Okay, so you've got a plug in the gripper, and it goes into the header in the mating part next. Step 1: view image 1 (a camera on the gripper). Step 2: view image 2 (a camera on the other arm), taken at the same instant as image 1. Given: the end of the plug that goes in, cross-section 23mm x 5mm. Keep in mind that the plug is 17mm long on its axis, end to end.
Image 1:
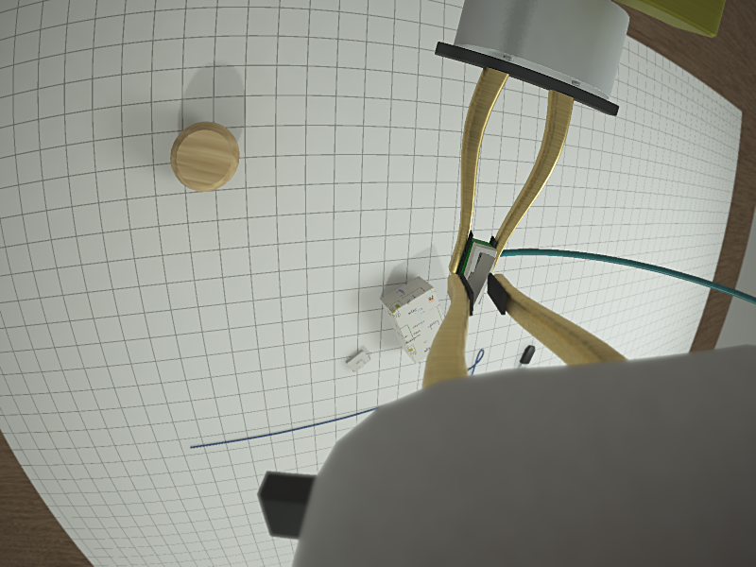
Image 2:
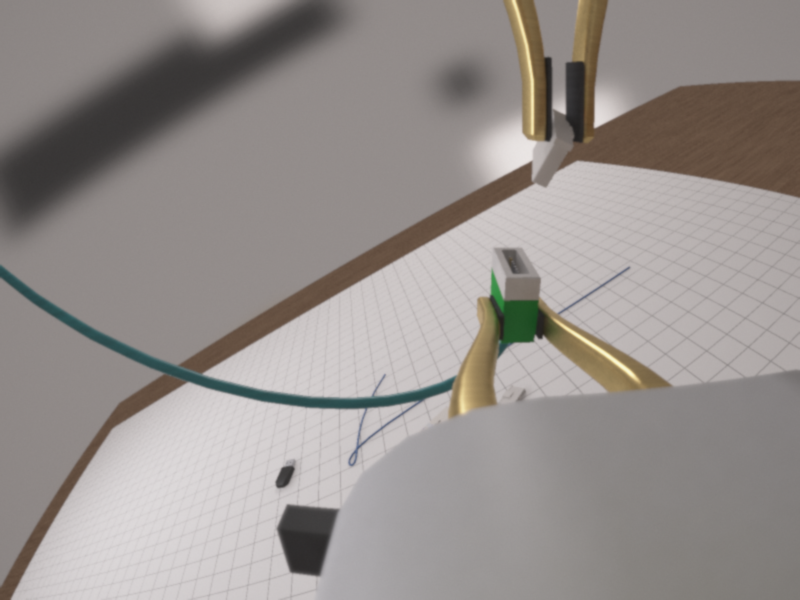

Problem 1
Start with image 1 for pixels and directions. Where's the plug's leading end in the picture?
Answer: (477,291)
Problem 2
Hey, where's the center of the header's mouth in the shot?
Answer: (478,275)
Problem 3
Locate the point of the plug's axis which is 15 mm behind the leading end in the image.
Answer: (476,284)
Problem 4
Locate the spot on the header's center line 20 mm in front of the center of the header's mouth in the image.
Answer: (486,287)
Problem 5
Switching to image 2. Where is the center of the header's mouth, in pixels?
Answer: (514,261)
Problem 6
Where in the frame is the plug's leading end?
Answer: (538,167)
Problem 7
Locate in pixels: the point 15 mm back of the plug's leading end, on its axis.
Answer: (559,130)
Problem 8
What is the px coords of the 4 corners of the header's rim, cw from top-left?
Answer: (501,249), (516,249), (530,274), (512,274)
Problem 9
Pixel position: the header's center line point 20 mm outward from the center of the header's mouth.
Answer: (517,204)
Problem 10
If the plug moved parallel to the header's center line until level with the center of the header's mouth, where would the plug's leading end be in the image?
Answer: (534,261)
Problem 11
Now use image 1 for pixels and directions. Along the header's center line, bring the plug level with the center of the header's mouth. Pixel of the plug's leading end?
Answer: (466,271)
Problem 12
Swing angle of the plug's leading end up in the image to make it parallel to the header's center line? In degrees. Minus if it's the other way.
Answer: 28
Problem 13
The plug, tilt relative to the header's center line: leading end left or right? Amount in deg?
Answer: right, 13°
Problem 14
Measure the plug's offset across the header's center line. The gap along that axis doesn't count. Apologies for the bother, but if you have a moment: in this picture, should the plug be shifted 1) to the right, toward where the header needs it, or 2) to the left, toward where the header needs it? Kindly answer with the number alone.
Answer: 1
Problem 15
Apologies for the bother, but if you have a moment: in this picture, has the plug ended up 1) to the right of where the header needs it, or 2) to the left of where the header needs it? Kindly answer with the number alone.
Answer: 2
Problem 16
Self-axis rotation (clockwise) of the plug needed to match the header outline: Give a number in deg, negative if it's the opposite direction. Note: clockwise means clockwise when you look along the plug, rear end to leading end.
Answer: -10
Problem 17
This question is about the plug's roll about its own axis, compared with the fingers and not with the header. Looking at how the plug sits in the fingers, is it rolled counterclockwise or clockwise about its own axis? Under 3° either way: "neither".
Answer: clockwise
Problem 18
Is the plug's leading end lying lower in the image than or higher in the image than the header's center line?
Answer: higher
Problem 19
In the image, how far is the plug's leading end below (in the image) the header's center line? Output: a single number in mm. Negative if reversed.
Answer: -2.1
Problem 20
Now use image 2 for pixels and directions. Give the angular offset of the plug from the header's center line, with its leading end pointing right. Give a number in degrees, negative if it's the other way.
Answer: -24
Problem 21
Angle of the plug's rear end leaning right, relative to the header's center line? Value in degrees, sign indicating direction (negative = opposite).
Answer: 24
